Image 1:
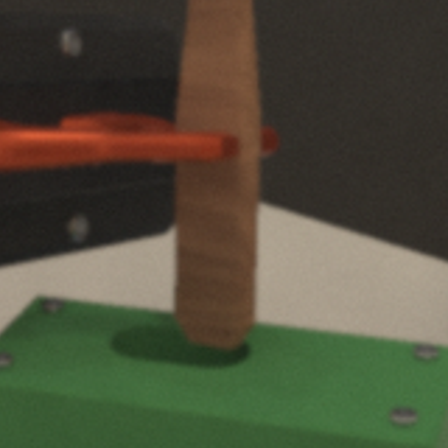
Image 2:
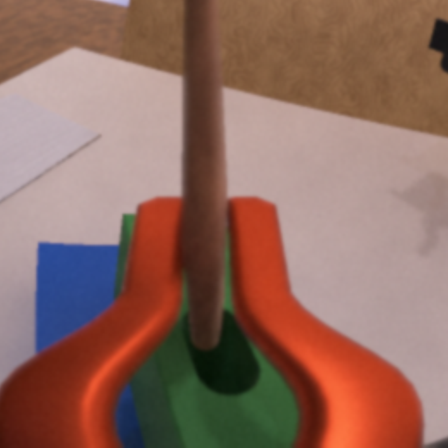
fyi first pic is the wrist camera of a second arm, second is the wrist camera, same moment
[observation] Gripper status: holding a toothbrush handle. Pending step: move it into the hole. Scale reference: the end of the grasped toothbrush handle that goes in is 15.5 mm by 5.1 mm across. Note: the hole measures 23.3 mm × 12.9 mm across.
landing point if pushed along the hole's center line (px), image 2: (208, 327)
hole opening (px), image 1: (179, 346)
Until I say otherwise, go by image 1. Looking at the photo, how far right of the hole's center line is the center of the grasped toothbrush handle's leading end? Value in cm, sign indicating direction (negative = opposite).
0.55
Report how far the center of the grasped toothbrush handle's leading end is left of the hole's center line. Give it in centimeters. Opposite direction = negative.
-0.55
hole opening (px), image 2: (219, 347)
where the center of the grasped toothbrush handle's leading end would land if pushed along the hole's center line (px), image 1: (213, 348)
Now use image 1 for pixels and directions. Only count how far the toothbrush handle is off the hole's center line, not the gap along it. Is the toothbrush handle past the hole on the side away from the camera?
No
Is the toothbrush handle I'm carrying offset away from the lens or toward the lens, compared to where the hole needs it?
It's offset toward the lens.
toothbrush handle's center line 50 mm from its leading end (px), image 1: (219, 25)
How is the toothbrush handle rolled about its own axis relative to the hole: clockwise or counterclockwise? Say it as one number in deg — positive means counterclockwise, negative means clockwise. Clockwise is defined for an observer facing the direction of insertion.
-24
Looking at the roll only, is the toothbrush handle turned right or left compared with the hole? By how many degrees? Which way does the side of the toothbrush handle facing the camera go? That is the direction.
left, 24°
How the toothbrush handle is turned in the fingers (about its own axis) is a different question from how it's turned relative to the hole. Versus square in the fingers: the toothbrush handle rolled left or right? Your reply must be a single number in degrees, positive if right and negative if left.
-8
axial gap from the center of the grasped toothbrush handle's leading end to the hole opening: 0.09 cm
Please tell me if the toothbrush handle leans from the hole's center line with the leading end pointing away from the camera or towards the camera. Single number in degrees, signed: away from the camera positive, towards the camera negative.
-14
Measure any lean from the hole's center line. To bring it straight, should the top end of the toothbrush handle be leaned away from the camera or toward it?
Lean it 14 degrees toward the camera.
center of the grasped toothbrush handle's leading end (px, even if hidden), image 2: (209, 324)
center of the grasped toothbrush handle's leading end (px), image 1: (213, 343)
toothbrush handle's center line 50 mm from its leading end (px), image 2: (204, 136)
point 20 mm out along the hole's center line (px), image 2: (246, 291)
